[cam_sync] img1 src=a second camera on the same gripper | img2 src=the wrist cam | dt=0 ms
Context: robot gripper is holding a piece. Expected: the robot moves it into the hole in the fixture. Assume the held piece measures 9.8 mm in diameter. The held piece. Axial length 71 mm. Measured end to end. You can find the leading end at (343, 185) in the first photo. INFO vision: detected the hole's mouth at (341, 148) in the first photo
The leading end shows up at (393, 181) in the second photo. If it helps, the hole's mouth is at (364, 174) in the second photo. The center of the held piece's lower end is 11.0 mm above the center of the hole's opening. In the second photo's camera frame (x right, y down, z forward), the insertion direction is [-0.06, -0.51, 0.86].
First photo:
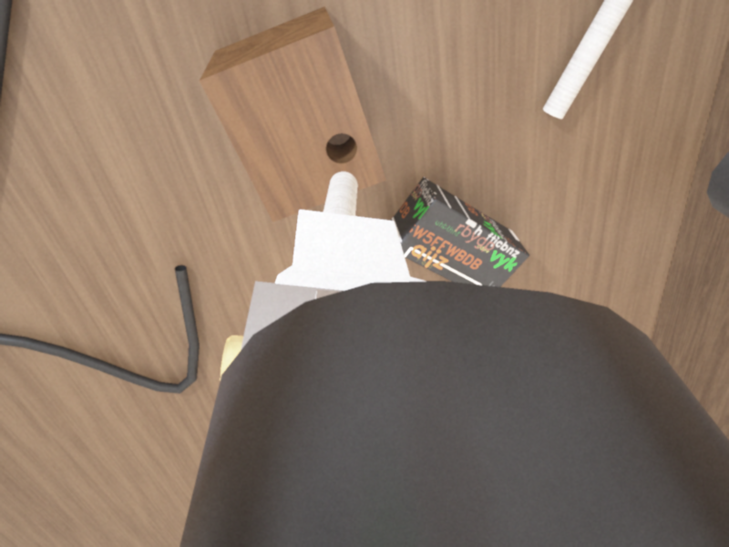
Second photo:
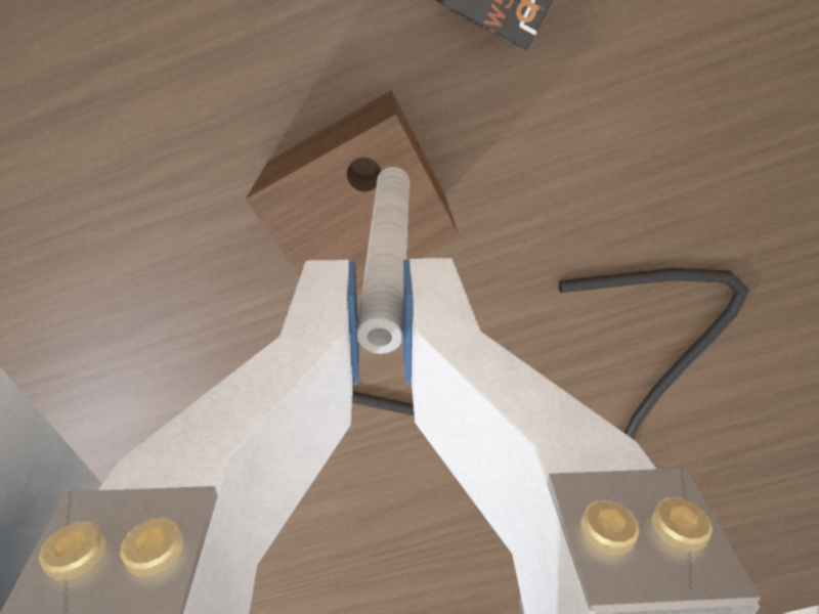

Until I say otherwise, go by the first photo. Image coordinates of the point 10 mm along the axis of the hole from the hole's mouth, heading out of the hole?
(344, 159)

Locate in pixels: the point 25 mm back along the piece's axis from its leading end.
(339, 212)

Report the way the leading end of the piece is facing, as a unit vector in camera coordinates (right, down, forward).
[0.01, -0.50, 0.87]

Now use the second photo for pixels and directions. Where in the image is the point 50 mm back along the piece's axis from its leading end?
(384, 277)

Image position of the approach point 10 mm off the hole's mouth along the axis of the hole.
(363, 184)

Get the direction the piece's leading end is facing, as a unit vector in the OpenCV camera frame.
[0.02, -0.64, 0.77]

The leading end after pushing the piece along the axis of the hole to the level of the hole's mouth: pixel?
(392, 171)

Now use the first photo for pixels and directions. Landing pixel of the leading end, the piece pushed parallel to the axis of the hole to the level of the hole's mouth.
(340, 172)

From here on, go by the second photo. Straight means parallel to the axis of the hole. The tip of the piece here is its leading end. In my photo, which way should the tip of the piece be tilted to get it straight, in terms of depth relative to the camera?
Away from the camera

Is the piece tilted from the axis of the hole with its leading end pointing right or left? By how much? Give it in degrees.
Right, 4.2°

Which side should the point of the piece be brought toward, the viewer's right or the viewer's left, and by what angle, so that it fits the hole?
The viewer's left, 4.2°

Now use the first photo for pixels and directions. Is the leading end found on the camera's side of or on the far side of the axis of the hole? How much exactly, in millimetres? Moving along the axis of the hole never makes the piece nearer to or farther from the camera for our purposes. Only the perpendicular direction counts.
Far side, 8.9 mm

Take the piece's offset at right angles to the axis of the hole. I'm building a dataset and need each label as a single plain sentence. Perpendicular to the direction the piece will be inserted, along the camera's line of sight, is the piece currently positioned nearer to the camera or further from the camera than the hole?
It is positioned further from the camera.
